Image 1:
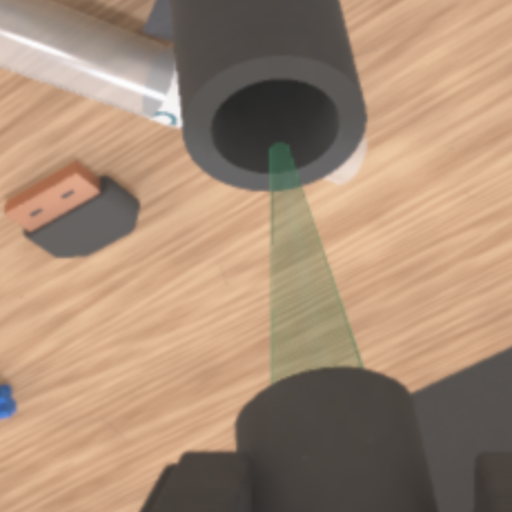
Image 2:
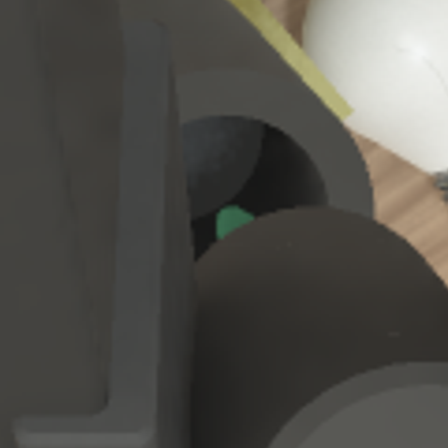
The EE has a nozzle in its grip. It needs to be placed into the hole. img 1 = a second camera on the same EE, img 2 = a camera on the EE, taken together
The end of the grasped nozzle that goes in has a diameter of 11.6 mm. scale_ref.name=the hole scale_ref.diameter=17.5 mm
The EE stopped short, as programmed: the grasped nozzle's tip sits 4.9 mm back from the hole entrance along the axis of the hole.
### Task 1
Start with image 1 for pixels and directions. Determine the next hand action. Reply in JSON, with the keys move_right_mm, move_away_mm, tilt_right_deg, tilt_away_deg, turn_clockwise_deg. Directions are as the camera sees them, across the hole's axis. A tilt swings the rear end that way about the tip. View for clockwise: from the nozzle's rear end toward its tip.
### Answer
{"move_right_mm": 0.0, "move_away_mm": 1.1, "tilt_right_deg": 0, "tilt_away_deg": 0, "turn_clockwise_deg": 0}

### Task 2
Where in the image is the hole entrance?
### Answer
(276, 128)

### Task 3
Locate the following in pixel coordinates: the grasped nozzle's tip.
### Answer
(279, 148)

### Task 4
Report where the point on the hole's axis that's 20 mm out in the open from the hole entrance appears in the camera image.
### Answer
(295, 241)

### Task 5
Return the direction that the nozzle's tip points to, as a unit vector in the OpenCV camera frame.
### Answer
[-0.17, -0.81, 0.57]

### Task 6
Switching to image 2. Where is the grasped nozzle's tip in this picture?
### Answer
(231, 221)

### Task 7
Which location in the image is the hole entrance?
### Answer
(224, 221)

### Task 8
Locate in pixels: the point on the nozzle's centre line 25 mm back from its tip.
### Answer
(275, 294)

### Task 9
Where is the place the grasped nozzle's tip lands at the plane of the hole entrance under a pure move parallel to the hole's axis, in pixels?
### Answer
(223, 208)

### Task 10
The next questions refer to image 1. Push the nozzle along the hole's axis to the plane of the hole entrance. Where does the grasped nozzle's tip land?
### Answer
(275, 122)

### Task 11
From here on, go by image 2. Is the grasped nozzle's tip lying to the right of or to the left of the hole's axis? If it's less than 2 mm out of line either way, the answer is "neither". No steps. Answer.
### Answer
neither
